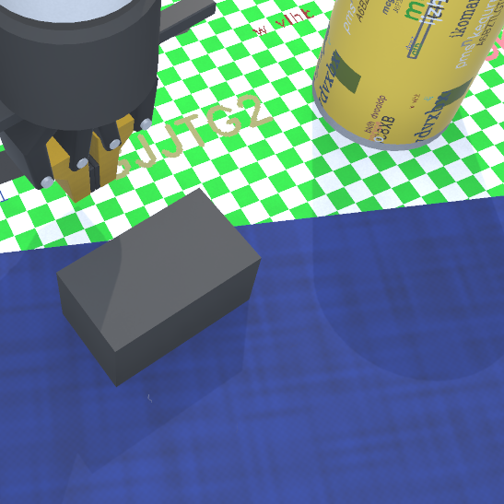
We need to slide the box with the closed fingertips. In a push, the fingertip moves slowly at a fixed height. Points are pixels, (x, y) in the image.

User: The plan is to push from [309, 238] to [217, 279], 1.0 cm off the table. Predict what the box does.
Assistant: It slides along with almost no turn.
